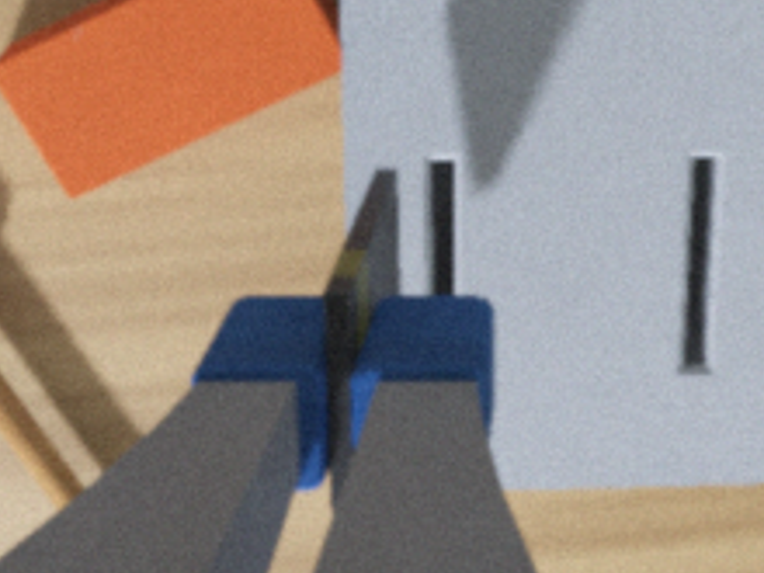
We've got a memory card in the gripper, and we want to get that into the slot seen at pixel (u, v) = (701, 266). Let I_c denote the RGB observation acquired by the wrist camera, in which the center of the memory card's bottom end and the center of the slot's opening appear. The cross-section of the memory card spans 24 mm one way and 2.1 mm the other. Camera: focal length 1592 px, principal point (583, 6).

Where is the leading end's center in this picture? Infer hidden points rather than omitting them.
(390, 285)

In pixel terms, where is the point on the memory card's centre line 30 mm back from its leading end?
(345, 425)

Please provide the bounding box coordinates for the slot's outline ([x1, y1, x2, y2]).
[684, 159, 718, 369]

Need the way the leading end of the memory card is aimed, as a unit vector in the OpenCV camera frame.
[0.00, -0.20, 0.98]

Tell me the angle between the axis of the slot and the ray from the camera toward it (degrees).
28°

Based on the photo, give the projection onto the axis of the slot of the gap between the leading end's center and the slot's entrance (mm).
8.2 mm

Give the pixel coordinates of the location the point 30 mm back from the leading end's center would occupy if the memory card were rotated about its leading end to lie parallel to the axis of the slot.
(377, 462)

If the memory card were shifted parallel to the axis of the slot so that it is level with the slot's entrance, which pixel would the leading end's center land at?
(392, 248)

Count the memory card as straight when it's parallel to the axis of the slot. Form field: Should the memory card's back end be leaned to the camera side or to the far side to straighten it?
The back end should be leaned 7° to the far side.

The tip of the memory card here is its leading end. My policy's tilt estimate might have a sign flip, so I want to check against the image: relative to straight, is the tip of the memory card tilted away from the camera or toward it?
The tip is tilted away from the camera.

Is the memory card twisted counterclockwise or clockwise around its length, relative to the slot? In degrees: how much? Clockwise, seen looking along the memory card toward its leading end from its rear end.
Counterclockwise, 1°

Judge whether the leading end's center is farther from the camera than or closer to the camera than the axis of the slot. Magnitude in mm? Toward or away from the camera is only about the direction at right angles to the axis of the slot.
Closer, 7.1 mm

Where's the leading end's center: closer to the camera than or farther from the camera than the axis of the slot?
Closer

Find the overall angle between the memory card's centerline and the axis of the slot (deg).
8°
